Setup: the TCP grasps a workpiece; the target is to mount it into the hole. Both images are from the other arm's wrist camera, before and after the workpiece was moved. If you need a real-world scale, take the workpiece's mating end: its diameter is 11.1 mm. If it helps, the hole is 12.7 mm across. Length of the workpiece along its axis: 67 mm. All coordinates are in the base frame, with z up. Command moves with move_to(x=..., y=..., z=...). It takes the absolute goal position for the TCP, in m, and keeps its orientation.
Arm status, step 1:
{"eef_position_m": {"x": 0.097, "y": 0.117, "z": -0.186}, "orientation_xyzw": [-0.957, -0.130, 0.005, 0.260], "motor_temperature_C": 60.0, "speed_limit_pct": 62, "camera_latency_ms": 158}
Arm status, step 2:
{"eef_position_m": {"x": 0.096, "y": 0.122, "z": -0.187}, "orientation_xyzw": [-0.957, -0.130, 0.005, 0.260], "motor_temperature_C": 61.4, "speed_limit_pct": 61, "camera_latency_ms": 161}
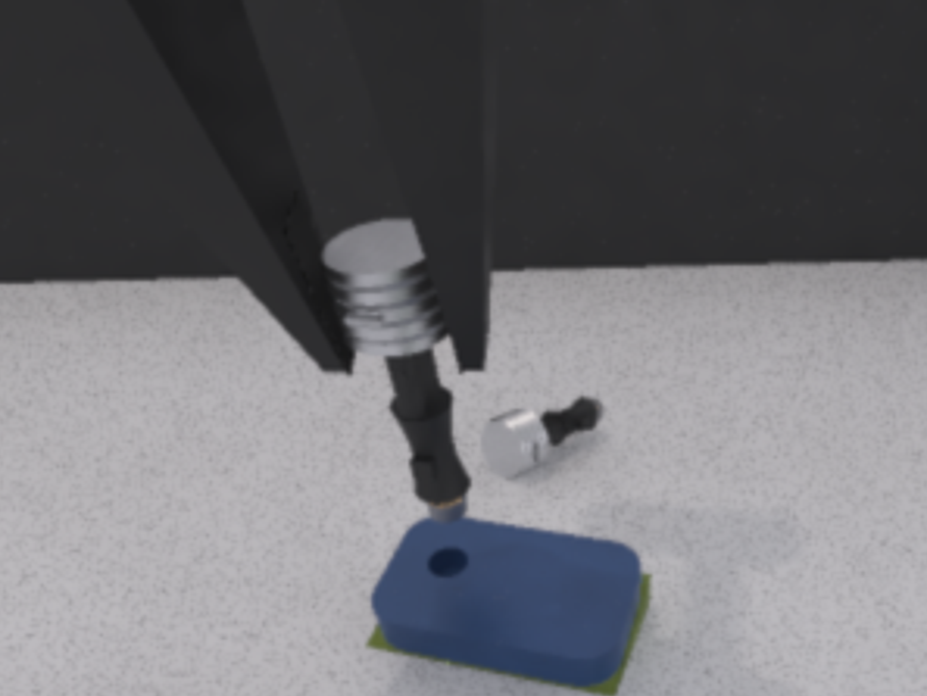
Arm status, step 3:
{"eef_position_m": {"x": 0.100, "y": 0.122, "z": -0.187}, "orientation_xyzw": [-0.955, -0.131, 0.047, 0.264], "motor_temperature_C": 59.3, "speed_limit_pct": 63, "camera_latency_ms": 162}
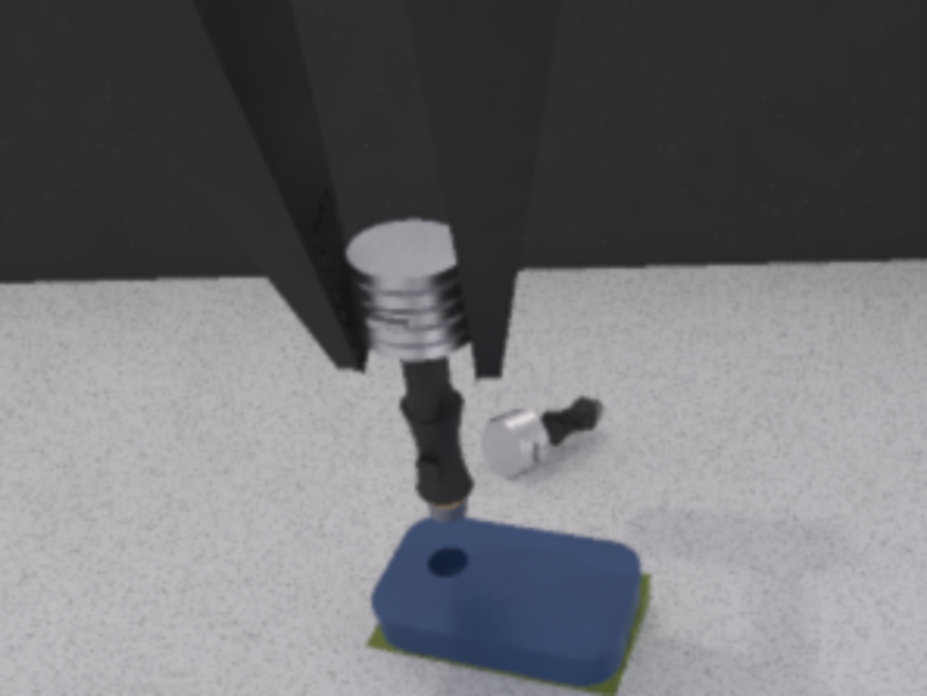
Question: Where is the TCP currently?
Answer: {"x": 0.100, "y": 0.122, "z": -0.187}
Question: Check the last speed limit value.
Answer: 63%
